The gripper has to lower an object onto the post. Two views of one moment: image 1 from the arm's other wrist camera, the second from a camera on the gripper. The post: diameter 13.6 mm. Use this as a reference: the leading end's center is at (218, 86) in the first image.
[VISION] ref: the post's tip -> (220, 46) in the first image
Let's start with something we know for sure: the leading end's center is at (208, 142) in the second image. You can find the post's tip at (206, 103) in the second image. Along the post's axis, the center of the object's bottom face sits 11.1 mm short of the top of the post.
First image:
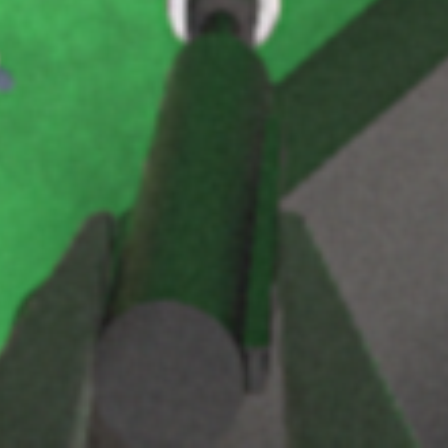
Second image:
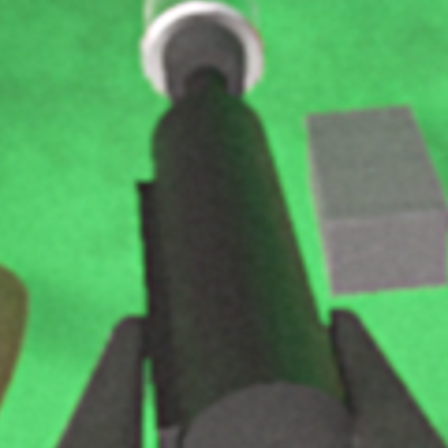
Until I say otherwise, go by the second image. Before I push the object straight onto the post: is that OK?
No. Tilt the object's rear end 4 degrees left, pivoting on its leading end. Then slide it straight on.
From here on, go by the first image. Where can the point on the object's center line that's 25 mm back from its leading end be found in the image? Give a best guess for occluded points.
(200, 193)
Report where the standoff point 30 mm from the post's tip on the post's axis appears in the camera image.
(215, 162)
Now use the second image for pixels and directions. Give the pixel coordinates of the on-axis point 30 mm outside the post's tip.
(212, 225)
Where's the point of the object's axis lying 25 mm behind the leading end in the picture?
(230, 253)
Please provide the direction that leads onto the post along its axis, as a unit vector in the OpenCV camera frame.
[-0.04, -0.50, 0.87]
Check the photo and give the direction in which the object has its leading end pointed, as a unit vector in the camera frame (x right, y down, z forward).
[-0.11, -0.49, 0.86]
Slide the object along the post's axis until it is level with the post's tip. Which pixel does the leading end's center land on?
(206, 102)
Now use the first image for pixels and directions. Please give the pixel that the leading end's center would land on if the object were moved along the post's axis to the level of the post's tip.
(220, 47)
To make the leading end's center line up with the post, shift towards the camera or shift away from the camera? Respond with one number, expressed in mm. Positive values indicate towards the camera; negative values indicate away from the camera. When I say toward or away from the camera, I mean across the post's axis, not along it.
0.1
